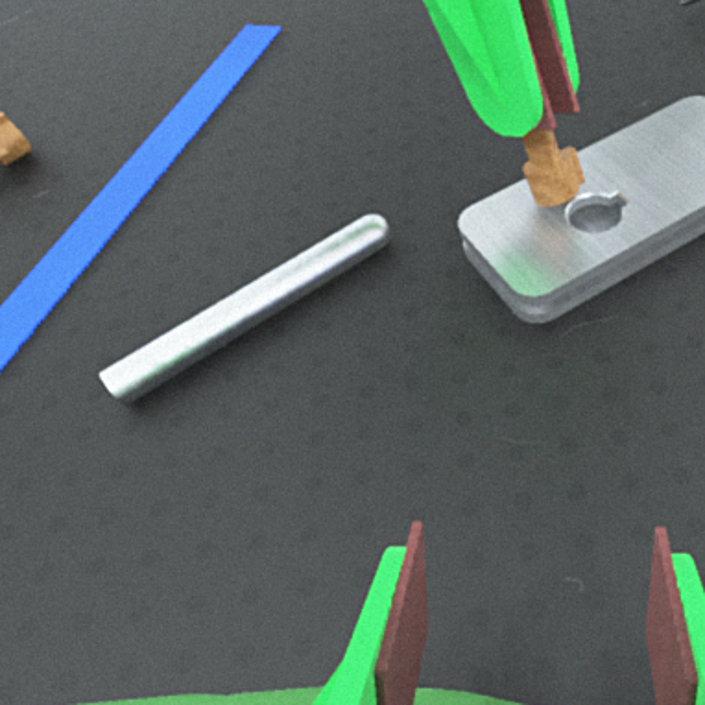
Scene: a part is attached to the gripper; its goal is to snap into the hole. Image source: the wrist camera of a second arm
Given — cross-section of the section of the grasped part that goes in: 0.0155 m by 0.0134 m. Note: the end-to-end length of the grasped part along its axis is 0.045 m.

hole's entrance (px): (594,212)
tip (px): (557,195)
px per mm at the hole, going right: 3.6
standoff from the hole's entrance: 3 mm
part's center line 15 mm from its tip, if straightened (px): (553,152)
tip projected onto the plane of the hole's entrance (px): (557,203)
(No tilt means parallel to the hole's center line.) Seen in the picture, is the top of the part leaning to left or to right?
left
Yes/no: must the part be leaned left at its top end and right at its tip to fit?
no
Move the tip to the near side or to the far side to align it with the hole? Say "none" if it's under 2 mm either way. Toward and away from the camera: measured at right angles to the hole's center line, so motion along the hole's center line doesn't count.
near side
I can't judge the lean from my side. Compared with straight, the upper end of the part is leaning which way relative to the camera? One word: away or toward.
away
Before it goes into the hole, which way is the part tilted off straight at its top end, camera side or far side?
Far side
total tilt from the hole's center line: 21 degrees
